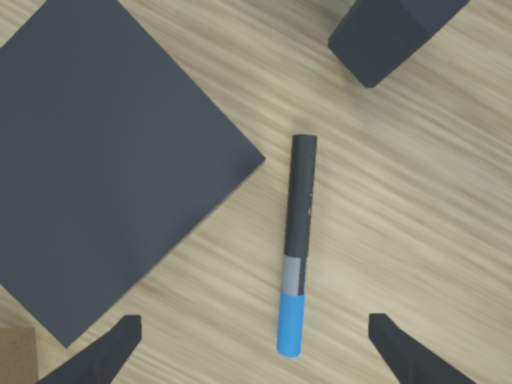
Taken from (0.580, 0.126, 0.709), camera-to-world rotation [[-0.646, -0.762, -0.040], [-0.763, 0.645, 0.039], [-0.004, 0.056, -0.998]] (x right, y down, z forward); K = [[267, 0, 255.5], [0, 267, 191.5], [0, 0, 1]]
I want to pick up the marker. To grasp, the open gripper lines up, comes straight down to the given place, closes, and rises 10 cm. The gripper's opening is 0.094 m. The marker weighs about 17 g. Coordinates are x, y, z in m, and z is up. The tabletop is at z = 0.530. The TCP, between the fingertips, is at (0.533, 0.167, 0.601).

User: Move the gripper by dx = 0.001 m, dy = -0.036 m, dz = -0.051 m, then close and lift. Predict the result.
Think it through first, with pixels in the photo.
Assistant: Open fingertips: (222, 240) and (378, 238)
Their height above the table: 0.019 m
Way in: clear.
Between the pads: nothing. They close 0.003 m short of it.
Answer: The fingers miss it, and close on air.

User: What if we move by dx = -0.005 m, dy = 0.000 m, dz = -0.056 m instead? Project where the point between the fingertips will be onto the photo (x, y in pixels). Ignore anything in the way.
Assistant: (260, 282)

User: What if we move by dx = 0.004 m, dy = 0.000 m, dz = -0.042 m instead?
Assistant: (251, 280)

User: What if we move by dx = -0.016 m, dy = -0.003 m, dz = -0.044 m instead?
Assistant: (277, 300)
